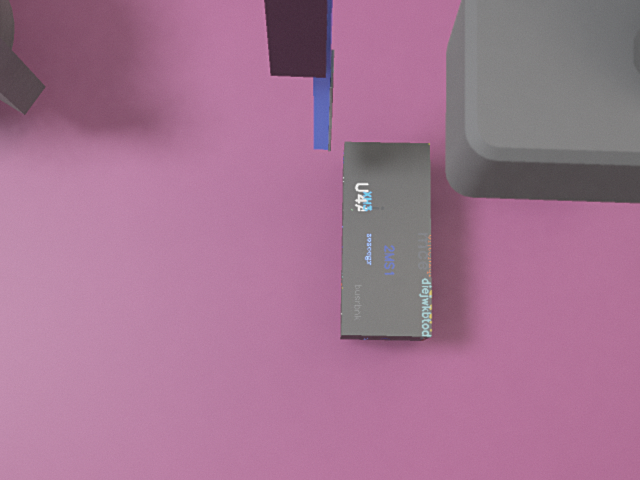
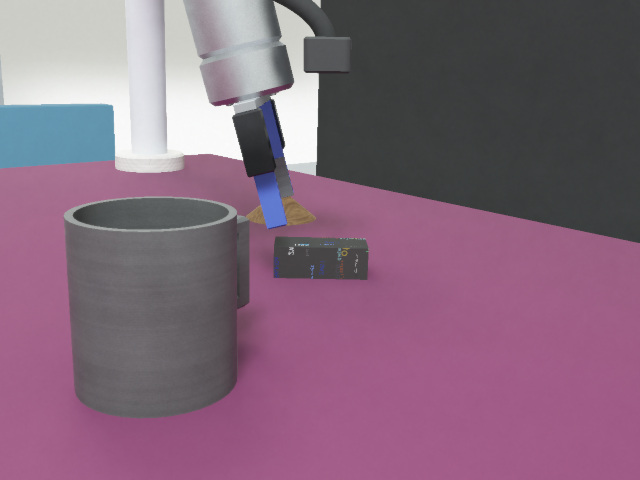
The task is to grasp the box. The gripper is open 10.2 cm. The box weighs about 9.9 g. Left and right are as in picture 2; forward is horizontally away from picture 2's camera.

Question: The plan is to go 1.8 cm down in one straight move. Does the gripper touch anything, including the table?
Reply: No
